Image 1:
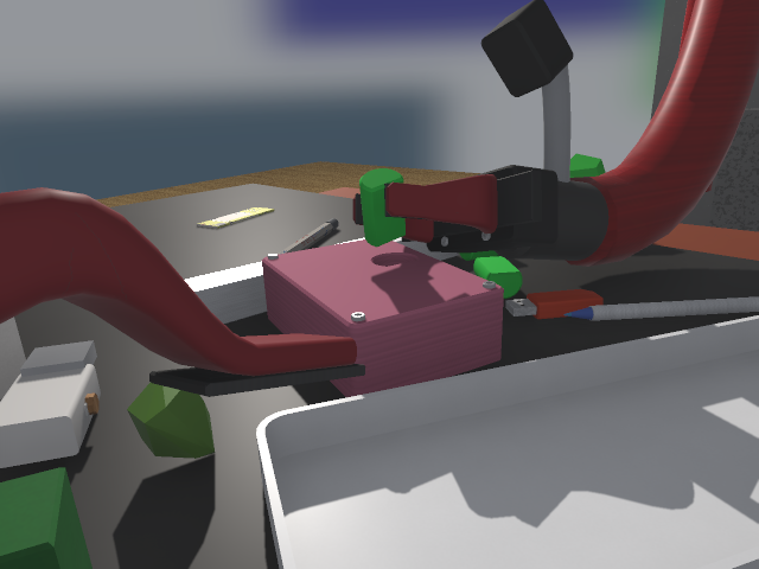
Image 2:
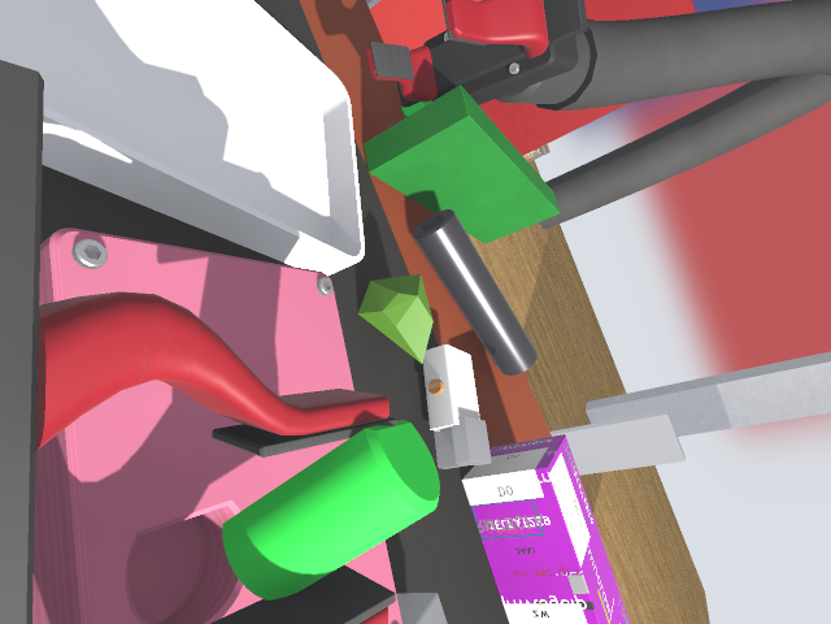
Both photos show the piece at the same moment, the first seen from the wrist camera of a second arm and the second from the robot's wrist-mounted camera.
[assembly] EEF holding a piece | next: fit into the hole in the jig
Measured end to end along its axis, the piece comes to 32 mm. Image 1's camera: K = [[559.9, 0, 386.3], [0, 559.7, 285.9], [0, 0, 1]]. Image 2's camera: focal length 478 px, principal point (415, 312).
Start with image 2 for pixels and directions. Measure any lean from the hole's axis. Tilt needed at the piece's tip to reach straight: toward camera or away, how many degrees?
Away, 7°
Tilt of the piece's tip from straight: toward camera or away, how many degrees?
Toward, 7°
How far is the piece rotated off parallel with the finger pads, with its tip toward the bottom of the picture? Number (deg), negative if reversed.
+35
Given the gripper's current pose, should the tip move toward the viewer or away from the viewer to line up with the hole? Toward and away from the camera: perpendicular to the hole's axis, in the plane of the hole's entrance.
Toward
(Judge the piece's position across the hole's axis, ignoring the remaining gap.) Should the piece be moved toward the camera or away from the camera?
toward the camera
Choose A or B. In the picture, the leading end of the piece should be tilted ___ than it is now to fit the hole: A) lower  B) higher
B
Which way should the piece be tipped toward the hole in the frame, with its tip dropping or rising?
rising
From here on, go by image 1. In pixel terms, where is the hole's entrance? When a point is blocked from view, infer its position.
(395, 259)
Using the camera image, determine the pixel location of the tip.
(385, 237)
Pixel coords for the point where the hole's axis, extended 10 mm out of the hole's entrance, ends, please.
(394, 239)
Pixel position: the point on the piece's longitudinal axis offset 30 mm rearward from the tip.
(381, 183)
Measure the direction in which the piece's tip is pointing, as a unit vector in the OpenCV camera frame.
[0.05, 0.74, 0.67]
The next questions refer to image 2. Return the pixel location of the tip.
(262, 544)
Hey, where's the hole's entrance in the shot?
(194, 558)
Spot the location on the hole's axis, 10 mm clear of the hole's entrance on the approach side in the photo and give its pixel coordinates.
(230, 556)
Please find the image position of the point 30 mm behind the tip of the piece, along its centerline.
(396, 457)
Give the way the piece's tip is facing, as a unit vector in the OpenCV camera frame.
[-0.80, 0.57, 0.21]
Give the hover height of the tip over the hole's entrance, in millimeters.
12.2 mm
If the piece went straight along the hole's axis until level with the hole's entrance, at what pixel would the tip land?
(219, 547)
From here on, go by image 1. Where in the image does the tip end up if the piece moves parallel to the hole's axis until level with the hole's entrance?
(386, 261)
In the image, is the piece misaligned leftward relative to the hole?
Yes
